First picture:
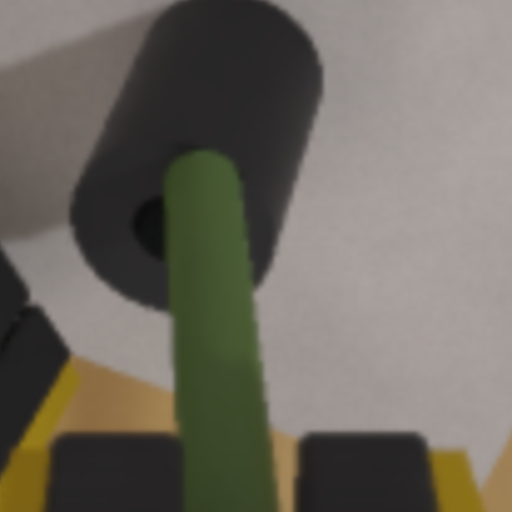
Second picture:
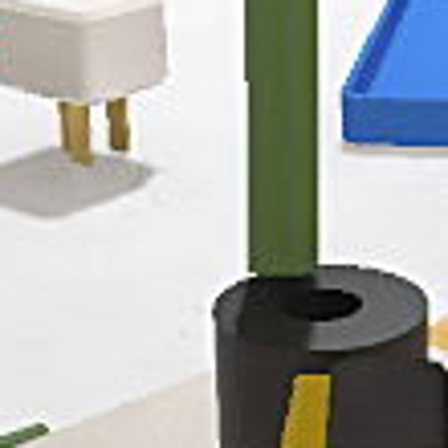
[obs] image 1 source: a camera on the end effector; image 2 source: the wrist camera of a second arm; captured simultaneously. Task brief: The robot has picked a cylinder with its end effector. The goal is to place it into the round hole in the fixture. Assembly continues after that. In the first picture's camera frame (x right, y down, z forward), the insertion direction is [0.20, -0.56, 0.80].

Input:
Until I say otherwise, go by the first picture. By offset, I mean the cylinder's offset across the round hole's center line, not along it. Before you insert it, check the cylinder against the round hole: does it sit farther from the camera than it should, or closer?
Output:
Closer
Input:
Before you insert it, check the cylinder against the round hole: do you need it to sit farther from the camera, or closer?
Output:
Farther
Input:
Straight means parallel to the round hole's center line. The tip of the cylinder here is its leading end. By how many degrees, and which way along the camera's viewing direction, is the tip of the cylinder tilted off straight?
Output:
11° away from the camera
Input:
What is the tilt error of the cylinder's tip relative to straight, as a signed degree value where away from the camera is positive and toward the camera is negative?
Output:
+11°
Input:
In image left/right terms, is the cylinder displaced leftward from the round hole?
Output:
No
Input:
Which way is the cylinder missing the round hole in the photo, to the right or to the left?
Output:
It's missing it to the right.
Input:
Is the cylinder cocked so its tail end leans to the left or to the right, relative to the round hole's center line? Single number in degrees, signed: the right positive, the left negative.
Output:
11
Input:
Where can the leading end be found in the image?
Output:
(202, 185)
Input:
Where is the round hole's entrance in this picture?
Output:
(171, 230)
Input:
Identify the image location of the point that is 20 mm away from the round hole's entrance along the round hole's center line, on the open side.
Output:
(117, 373)
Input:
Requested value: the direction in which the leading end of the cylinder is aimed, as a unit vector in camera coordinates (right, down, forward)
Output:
[-0.04, -0.47, 0.88]
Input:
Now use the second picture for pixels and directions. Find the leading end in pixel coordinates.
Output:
(282, 270)
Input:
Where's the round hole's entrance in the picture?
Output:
(321, 304)
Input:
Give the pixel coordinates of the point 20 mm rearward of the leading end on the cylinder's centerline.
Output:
(282, 46)
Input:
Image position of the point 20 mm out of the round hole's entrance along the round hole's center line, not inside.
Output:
(315, 81)
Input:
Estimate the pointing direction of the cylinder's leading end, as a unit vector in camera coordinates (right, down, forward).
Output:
[0.00, 1.00, 0.06]
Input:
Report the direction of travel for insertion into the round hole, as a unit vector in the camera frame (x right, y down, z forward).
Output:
[0.00, 0.94, 0.33]
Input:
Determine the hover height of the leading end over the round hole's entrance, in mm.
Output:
1.0 mm
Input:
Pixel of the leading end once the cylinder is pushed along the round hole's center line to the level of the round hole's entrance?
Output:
(283, 280)
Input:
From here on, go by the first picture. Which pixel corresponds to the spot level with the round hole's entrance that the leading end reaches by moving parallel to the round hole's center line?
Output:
(204, 178)
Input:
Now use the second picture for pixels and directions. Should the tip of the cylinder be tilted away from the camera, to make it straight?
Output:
Yes
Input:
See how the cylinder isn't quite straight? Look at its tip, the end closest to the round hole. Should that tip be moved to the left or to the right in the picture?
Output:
Right
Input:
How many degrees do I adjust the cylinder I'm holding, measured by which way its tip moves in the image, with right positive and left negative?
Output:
2°
